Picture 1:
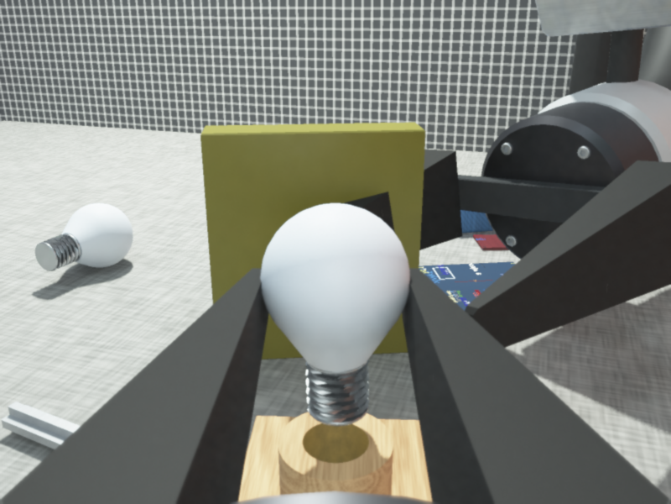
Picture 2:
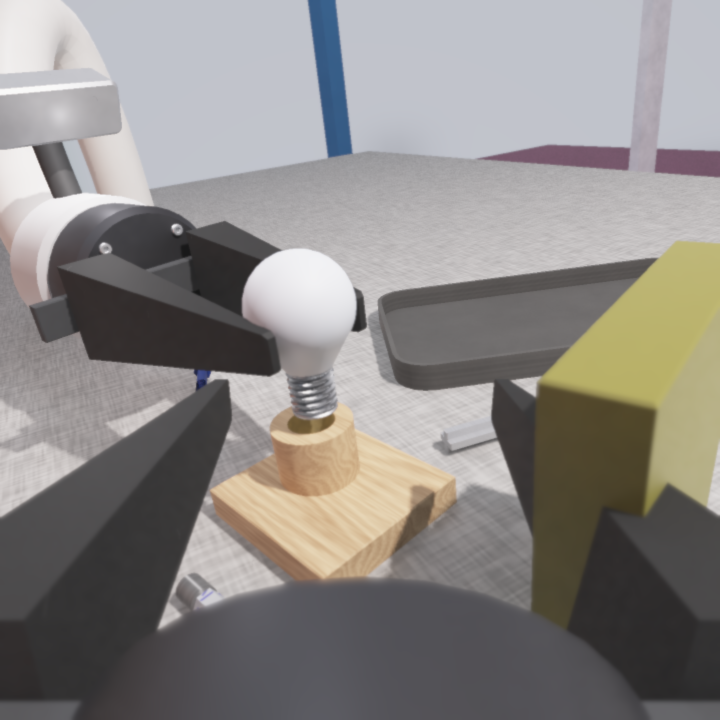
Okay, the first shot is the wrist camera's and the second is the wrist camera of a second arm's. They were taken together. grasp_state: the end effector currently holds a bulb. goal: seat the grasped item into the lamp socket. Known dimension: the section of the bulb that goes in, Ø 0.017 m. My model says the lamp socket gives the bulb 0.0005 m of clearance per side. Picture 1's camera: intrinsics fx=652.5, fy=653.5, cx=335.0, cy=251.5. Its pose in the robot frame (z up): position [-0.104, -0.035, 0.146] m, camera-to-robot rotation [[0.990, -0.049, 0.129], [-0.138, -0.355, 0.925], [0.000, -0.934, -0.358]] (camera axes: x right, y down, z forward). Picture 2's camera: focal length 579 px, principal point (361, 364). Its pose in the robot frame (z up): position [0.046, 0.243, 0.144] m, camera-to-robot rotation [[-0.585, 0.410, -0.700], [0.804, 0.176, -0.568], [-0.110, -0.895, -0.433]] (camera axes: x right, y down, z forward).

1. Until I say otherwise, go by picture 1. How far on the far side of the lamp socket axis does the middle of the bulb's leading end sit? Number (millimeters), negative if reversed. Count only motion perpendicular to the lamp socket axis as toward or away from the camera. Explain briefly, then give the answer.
Picture 1: bottom at (338, 408), lamp socket at (335, 441)
Picture 2: bottom at (315, 408), lamp socket at (311, 421)
Let g be the gap along the axis, d the offset away from picture 1's camera, and s the offset to the right in picture 1
s ≈ 0.7 mm
In picture 1 it looks 8.4 mm out along the axis: 0.8 g + 0.6 d = 8.4
In picture 2 it looks 4.0 mm out along the axis: 0.86 g - 0.41 d - 0.3 s = 4.0
Solving: g = 7.1 mm, d = 4.6 mm
=> 4.6
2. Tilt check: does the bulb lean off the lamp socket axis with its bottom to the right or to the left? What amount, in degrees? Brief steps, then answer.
Bottom at (338, 408)
50 mm back along its center line: (334, 236)
If it were straight, that would be at (338, 235)
The difference has a component of 4.3 px to the left
At about 4.09 px/mm, that's 4.3 / 4.09 = 1.1 mm
Its tail end leans asin(1.1 / 50) = 1° that way, so its bottom points to the right
=> 1° right
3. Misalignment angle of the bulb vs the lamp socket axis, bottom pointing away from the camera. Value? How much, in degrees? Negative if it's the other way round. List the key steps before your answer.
Bottom at (338, 408)
50 mm back along its center line: (334, 236)
If it were straight, that would be at (338, 235)
The difference has a component of 0.6 px nearer to the camera
At about 1.37 px/mm, that's 0.6 / 1.37 = 0.4 mm
Its tail end leans asin(0.4 / 50) = 0° that way
=> 0
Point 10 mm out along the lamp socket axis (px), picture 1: (335, 409)
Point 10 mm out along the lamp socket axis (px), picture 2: (307, 397)
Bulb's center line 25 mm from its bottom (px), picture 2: (305, 344)
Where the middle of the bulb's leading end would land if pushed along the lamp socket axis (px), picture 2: (318, 425)
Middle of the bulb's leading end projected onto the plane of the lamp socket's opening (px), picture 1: (338, 430)
